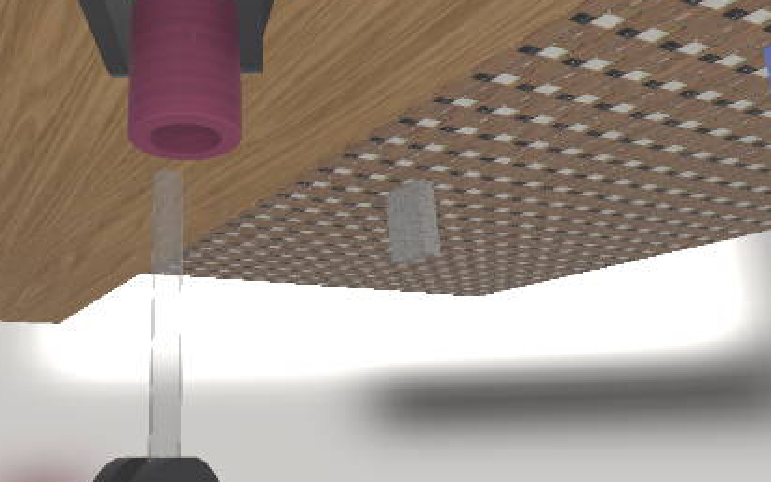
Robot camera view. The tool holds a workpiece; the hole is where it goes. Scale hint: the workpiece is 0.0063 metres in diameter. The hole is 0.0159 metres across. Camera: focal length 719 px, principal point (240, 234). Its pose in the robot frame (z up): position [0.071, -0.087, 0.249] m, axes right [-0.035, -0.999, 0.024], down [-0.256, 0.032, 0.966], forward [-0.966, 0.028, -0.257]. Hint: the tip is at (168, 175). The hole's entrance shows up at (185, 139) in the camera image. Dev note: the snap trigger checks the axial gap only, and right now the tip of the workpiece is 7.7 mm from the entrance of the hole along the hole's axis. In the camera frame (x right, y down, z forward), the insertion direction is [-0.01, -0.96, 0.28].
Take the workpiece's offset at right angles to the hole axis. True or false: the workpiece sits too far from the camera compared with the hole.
True
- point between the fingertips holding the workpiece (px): (156, 457)

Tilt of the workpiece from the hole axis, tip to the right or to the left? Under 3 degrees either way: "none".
none
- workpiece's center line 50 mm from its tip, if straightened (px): (164, 413)

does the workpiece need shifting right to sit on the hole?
yes

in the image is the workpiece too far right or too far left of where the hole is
too far left

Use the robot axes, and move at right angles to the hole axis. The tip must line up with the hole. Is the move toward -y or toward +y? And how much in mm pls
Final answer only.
-y, 4 mm
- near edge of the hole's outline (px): (185, 123)
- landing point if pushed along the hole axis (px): (168, 142)
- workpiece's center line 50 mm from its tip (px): (165, 413)
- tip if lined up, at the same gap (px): (184, 172)

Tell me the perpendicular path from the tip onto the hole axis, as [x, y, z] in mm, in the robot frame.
[1.5, -3.8, 0.0]
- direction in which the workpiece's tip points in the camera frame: [-0.02, -0.96, 0.28]
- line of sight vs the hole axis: 66 degrees
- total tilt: 0 degrees
